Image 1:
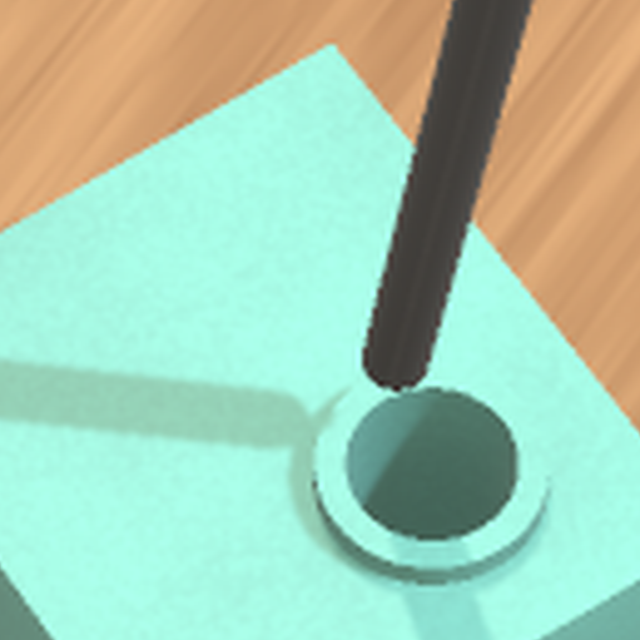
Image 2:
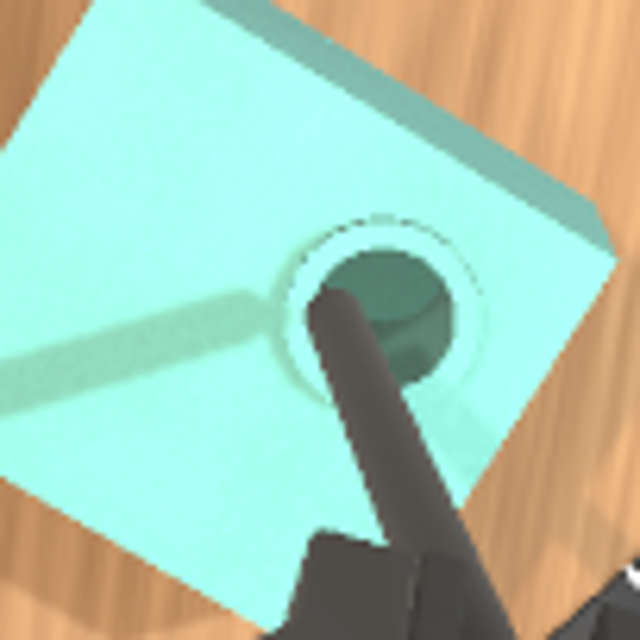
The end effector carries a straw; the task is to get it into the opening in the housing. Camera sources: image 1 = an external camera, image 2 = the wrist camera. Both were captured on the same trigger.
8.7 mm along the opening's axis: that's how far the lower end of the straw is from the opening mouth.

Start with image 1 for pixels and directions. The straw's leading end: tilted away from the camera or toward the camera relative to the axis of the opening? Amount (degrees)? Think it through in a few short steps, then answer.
If it were straight, the straw would be seen about 29° from end-on
It's seen about 27° from end-on
Its back end leans 29 - 27 = 2° toward the camera, so its leading end points away from the camera
=> Away, 2 deg

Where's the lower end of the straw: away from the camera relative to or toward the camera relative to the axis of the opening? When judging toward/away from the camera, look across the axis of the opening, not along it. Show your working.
Leading end at x=395, y=360, opening at x=432, y=463
Gap along the axis ≈ 8.7 mm
Pushed straight in, it lands at x=391, y=421
Its miss has a component of 40.2 px away from the camera
Scale that way ≈ 12.65 px/mm
Offset = 40.2 / 12.65 = 3.2 mm
=> Away

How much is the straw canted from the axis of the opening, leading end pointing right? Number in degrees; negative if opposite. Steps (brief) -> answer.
Leading end at x=395, y=360
30 mm back along its center line: x=452, y=147
If it were straight, that would be at x=409, y=128
The difference has a component of 44.8 px right
At about 15.86 px/mm, that's 44.8 / 15.86 = 2.8 mm
Its back end leans asin(2.8 / 30) = 5° that way, so its leading end points left
=> -5

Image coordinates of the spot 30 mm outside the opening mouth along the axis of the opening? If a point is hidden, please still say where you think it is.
x=448, y=244

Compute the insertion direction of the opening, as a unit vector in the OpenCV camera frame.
[0.07, 0.40, 0.91]

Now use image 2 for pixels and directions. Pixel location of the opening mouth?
x=383, y=319

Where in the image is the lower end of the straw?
x=333, y=316

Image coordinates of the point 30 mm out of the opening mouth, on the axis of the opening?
x=381, y=397

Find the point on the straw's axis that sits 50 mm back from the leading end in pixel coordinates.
x=396, y=466

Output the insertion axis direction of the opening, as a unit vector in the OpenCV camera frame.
[-0.06, -0.21, 0.98]

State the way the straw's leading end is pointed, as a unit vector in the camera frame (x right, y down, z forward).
[-0.17, -0.21, 0.96]

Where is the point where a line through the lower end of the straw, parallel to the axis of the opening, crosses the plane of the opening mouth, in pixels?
x=335, y=296

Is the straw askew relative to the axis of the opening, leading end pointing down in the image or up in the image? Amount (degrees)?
0 deg
